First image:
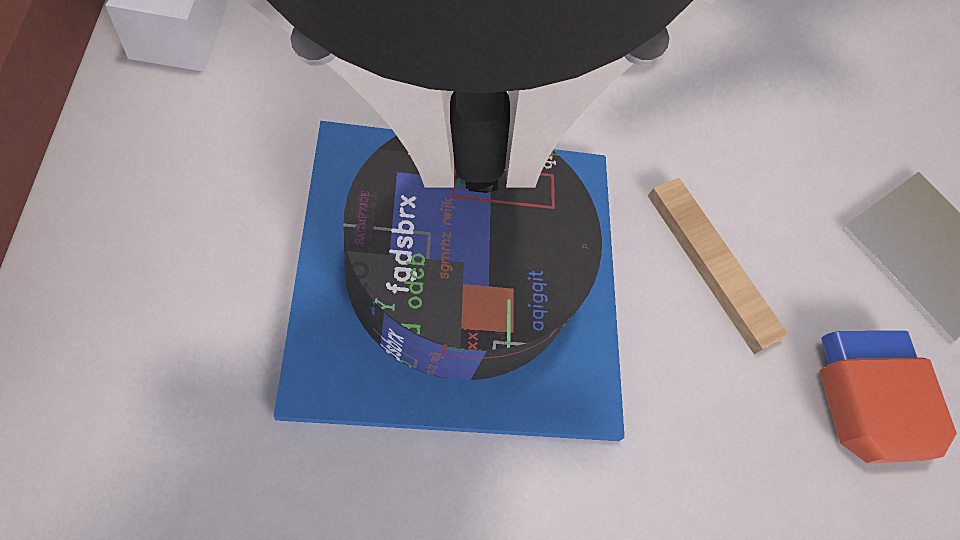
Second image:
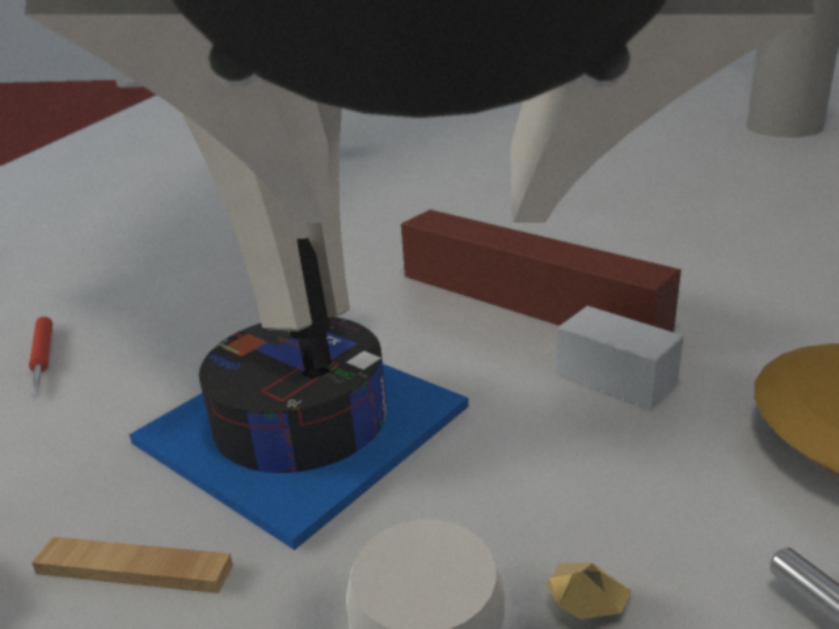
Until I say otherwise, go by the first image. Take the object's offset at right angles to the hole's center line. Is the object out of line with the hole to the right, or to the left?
left
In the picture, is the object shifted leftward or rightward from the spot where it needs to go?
It's shifted leftward.
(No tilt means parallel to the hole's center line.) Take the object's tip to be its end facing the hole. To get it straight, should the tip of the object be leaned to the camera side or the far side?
Lean it 16° to the camera side.
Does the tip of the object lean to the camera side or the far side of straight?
It leans to the far side, by 16°.
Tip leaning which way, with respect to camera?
Away from the camera.
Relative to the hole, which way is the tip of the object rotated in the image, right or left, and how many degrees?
Right, 5 degrees
